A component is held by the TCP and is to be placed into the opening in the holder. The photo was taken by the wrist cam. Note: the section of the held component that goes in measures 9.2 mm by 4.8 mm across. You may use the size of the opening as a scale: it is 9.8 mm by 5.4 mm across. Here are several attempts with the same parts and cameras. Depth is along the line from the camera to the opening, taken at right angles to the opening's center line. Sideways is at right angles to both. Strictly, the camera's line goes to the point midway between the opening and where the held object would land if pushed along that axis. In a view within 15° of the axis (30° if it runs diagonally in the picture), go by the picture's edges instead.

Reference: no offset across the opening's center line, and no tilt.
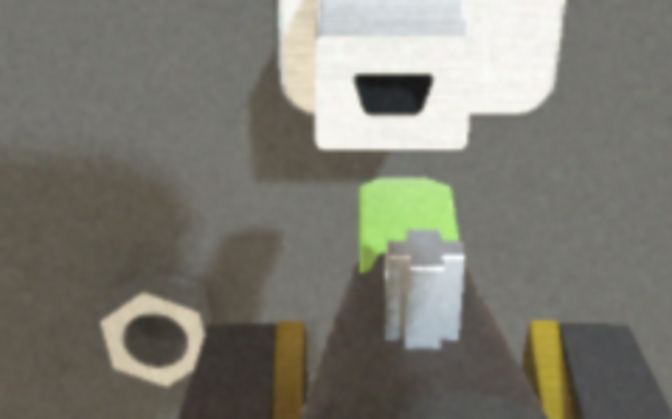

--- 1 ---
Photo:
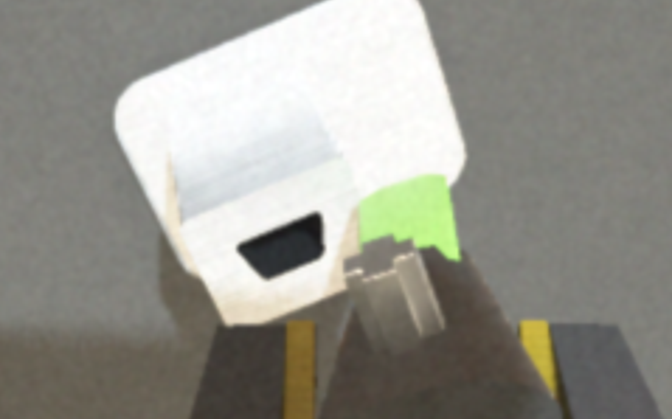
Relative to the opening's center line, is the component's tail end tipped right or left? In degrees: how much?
11° left

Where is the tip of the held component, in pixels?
(406, 191)

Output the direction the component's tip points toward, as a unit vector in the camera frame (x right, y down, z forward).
[0.00, -0.63, 0.77]

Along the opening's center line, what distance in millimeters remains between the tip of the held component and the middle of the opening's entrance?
0.6 mm

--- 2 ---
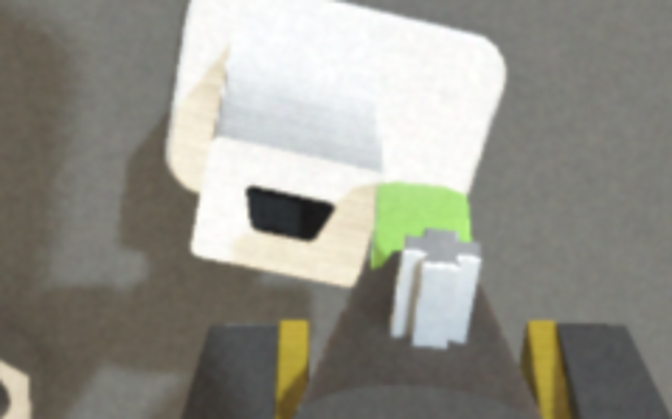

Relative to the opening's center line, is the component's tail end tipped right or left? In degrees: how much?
3° left

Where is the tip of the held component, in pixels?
(418, 195)

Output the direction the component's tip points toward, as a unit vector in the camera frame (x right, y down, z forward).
[0.05, -0.62, 0.78]

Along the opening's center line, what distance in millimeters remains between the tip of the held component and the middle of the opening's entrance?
2.0 mm

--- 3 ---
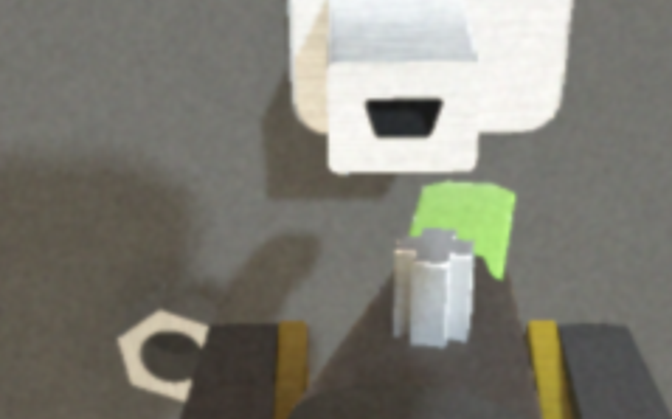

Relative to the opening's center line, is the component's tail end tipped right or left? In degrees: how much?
11° left

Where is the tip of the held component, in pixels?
(470, 196)

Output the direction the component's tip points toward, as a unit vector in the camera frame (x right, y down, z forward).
[0.19, -0.61, 0.77]

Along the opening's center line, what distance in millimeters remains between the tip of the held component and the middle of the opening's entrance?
27.0 mm

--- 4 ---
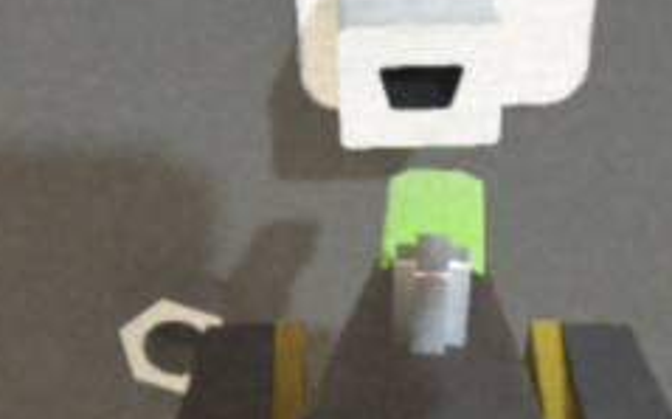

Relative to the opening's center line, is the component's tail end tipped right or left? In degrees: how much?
5° left

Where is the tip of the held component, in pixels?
(435, 183)

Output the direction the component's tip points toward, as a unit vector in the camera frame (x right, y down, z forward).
[0.09, -0.66, 0.75]

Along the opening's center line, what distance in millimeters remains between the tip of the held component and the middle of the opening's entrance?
19.2 mm

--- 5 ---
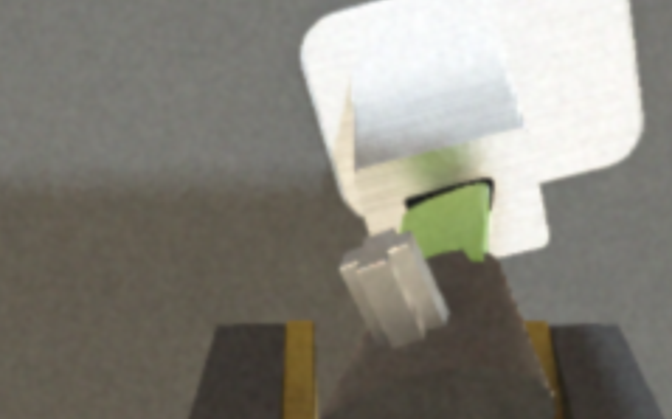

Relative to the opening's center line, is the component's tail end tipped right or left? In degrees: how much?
7° left

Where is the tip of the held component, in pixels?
(453, 205)

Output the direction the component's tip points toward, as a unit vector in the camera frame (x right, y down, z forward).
[0.13, -0.58, 0.80]

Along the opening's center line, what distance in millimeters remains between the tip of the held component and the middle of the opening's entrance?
2.2 mm

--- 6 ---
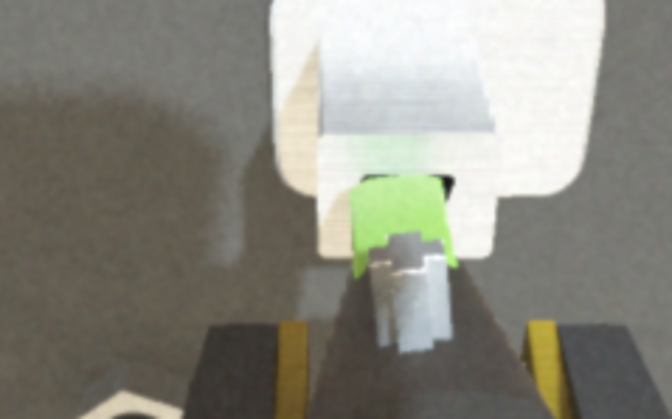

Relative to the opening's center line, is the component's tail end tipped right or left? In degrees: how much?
1° right

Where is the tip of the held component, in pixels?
(394, 188)

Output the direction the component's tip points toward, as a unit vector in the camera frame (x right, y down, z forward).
[-0.02, -0.64, 0.76]

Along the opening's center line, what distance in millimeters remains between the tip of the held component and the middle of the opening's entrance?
0.2 mm

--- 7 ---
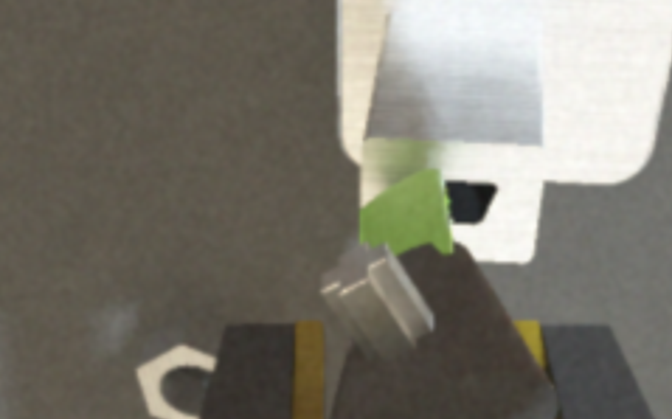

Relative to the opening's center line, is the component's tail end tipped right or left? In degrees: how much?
6° right

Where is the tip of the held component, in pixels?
(407, 191)

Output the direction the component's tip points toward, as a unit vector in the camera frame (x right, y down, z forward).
[0.00, -0.63, 0.77]

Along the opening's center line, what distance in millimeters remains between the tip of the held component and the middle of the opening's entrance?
0.6 mm
